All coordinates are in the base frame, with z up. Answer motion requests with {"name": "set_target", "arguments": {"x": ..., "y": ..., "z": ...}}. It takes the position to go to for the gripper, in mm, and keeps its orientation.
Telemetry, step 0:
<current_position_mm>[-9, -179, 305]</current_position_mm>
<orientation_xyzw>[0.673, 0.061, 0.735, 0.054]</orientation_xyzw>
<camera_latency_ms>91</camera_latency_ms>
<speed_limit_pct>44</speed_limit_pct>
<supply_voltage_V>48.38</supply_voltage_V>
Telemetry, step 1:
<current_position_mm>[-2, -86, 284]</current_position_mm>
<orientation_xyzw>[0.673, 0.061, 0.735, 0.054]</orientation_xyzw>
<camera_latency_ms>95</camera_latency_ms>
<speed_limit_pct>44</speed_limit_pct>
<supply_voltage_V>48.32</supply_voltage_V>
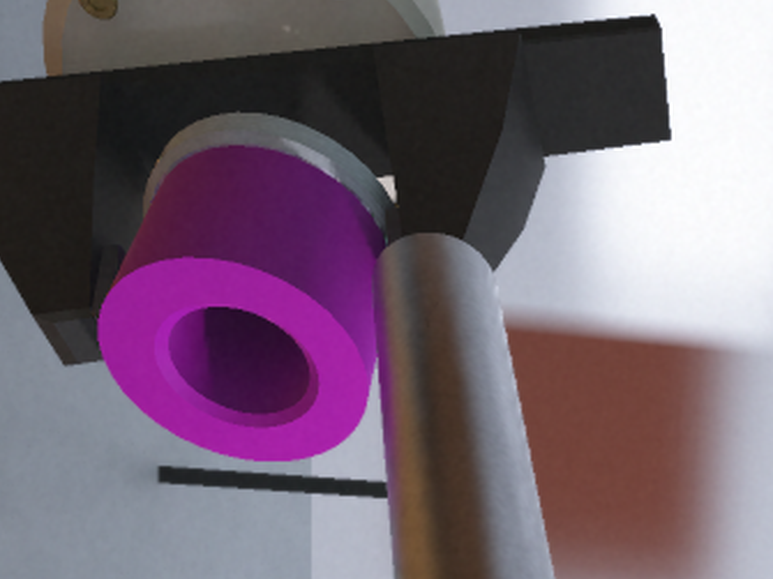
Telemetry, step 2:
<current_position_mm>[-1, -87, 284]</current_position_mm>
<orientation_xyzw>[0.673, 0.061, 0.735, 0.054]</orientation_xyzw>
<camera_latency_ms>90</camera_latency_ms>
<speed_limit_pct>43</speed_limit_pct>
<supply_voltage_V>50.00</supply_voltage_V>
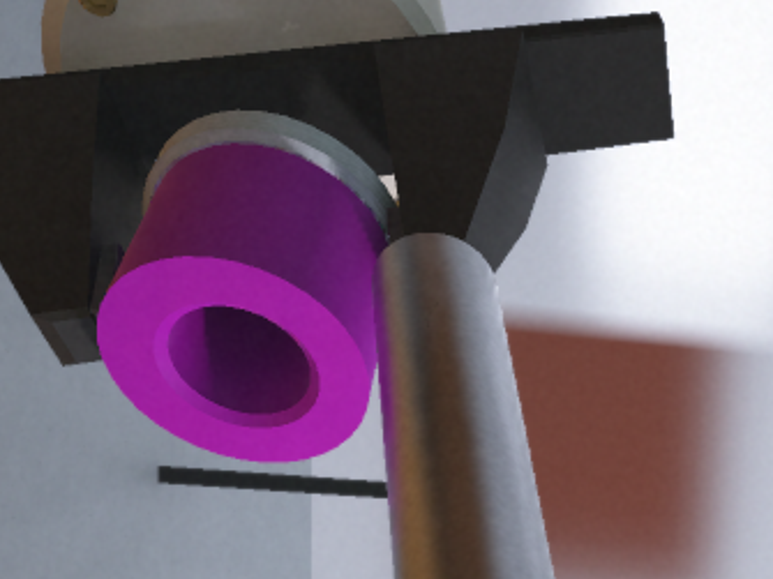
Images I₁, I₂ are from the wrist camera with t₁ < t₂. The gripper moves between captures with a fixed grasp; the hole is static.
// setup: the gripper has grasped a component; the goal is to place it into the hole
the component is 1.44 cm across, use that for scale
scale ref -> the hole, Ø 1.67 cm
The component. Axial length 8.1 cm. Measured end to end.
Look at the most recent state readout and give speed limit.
43%
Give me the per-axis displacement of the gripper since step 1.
[1, -1, 0]
